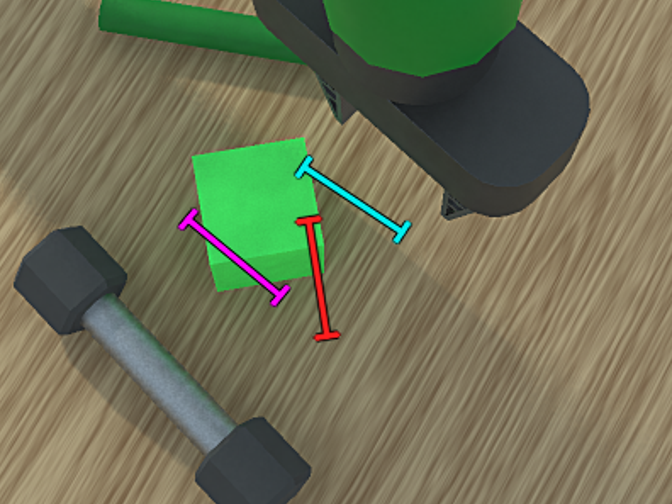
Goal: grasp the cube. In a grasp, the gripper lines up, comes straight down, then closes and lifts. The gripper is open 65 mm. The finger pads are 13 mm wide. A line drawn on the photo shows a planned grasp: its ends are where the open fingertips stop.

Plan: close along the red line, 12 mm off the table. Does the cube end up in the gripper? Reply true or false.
false
